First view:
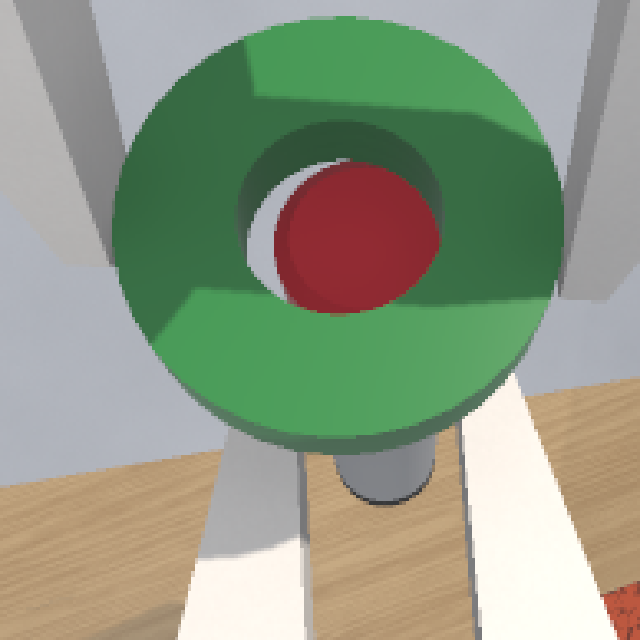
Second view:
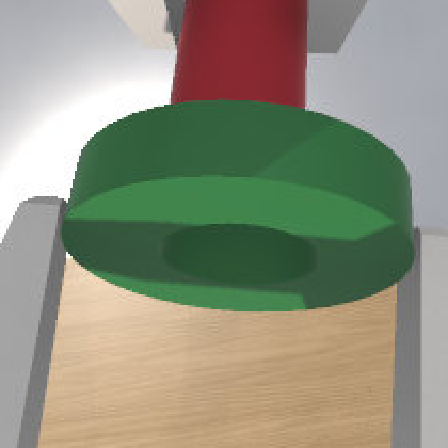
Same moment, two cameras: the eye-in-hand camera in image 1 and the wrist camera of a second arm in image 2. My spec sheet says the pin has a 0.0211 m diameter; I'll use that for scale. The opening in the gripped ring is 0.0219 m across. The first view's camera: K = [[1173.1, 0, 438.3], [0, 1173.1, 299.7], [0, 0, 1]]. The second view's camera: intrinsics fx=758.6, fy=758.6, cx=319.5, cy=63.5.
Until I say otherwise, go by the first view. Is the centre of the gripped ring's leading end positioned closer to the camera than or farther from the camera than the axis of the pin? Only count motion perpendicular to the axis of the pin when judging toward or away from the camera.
Closer
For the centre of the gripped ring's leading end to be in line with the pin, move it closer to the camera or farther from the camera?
Farther
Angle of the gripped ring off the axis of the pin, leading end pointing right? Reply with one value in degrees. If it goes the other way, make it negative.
-1
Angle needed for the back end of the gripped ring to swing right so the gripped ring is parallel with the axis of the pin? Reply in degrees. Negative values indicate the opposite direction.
-1
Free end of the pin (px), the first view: [364, 236]
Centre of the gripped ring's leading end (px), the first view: [344, 248]
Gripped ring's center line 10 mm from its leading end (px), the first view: [340, 215]
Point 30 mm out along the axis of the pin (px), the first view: [352, 116]
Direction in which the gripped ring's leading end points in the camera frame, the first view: [-0.04, 0.31, 0.95]
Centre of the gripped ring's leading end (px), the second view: [246, 187]
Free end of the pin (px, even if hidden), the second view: [230, 189]
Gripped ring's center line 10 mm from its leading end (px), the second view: [240, 254]
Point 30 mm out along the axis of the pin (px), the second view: [210, 412]
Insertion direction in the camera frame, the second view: [0.01, -0.81, 0.58]
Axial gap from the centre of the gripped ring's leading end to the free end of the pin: 0.5 mm
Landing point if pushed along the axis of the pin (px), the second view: [246, 185]
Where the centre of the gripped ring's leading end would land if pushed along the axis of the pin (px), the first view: [344, 250]
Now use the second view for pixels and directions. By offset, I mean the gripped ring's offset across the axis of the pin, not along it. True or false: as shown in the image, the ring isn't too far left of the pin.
True
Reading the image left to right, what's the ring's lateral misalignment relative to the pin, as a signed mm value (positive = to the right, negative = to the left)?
+2.2 mm
